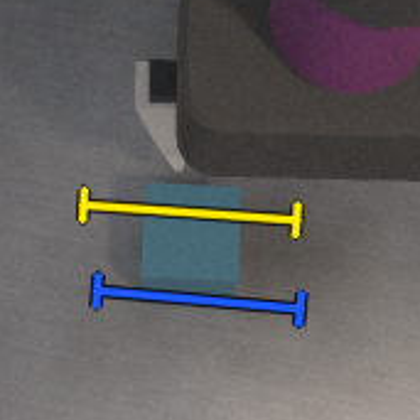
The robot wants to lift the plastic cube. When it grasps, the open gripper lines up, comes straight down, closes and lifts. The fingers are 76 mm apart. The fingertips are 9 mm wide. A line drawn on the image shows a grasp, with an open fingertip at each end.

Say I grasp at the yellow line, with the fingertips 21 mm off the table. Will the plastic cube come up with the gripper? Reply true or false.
true
